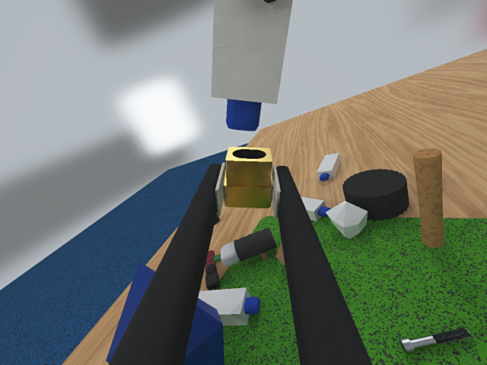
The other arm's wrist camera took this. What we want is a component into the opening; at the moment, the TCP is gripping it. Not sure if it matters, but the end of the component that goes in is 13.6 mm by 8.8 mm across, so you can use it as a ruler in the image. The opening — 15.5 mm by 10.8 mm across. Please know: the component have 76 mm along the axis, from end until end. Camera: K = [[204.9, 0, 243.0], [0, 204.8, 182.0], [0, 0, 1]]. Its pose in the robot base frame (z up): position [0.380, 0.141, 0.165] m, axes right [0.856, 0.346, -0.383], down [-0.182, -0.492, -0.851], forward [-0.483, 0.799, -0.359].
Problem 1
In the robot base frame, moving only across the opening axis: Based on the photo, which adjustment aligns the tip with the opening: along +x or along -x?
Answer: +x
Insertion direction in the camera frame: [-0.02, 0.85, 0.53]
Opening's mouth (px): (249, 153)
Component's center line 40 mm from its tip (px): (253, 8)
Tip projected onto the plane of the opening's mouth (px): (241, 155)

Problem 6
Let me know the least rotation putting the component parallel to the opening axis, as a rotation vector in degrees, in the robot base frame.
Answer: [8, -2, -4]

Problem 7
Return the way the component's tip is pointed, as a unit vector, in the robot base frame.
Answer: [-0.44, -0.16, -0.88]
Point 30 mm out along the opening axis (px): (251, 80)

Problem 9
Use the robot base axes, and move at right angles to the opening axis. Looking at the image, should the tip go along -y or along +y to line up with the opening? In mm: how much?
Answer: +y, 3.2 mm

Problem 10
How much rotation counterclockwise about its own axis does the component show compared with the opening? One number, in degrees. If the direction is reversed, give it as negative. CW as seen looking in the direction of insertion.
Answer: 0

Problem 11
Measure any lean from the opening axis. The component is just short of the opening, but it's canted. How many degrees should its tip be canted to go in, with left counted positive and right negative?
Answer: -4°

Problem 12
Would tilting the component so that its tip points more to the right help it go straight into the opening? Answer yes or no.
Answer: yes
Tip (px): (241, 128)
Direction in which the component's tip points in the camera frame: [-0.10, 0.91, 0.41]

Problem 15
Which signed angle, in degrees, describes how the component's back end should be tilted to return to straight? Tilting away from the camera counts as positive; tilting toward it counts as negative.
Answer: -8°

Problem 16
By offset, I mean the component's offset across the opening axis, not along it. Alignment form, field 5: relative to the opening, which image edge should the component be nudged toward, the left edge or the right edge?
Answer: Right edge

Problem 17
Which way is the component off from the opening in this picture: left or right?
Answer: left
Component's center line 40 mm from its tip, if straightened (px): (243, 2)
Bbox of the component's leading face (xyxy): [228, 126, 255, 131]

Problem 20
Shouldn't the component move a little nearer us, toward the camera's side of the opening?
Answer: No

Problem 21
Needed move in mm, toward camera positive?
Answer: -2.2 mm
